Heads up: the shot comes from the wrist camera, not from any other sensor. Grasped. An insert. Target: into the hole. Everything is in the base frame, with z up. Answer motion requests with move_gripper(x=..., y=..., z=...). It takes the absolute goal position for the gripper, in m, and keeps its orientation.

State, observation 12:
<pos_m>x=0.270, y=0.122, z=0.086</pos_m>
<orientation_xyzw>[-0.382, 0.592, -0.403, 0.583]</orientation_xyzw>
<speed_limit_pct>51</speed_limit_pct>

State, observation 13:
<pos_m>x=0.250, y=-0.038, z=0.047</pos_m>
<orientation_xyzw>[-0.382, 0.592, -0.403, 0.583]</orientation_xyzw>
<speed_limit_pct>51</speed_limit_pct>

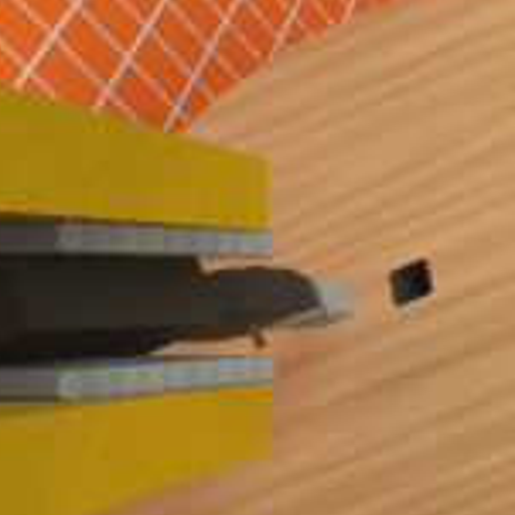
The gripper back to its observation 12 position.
move_gripper(x=0.270, y=0.122, z=0.086)
